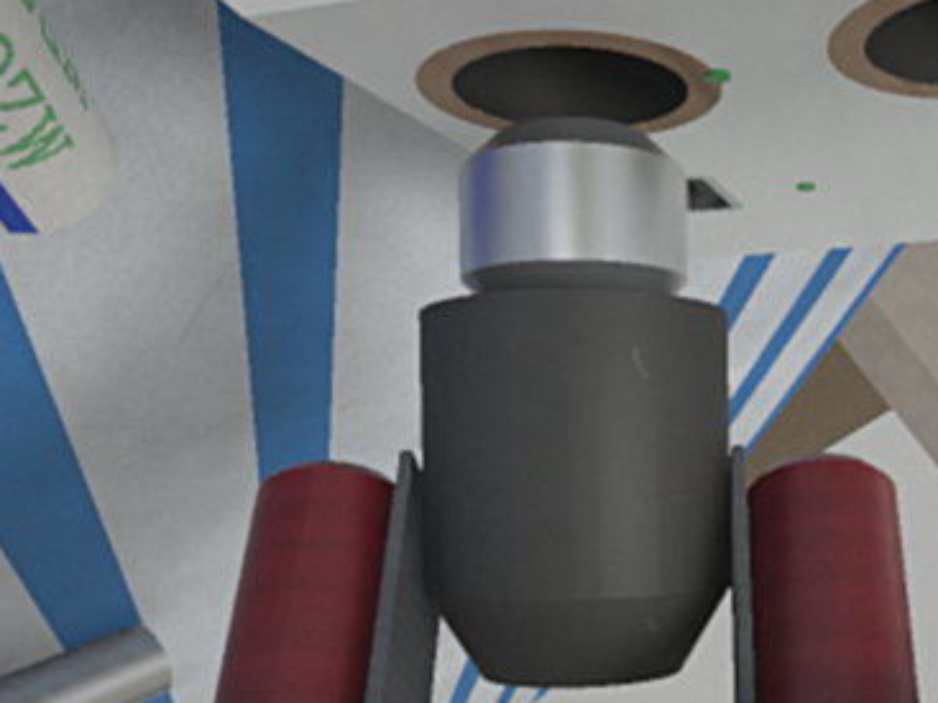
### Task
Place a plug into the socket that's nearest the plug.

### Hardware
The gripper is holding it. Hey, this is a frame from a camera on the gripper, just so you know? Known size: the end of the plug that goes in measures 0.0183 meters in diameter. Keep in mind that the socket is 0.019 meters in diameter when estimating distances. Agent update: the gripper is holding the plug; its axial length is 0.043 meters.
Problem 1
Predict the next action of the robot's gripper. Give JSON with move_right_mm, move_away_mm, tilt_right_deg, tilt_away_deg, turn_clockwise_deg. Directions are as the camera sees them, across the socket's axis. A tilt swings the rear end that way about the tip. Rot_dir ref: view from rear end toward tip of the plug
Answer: {"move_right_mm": 0.0, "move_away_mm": -0.1, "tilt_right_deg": 0, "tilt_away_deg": 0, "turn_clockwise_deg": 0}
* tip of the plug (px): (572, 143)
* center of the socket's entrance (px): (571, 91)
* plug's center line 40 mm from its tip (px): (582, 637)
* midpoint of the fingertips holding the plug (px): (582, 490)
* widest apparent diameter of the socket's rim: 237 px
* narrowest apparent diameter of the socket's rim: 85 px
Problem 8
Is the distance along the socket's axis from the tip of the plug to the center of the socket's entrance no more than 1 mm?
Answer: no
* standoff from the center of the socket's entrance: 4 mm
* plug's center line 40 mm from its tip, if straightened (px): (581, 637)
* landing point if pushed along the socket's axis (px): (571, 91)
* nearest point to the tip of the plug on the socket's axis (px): (572, 143)
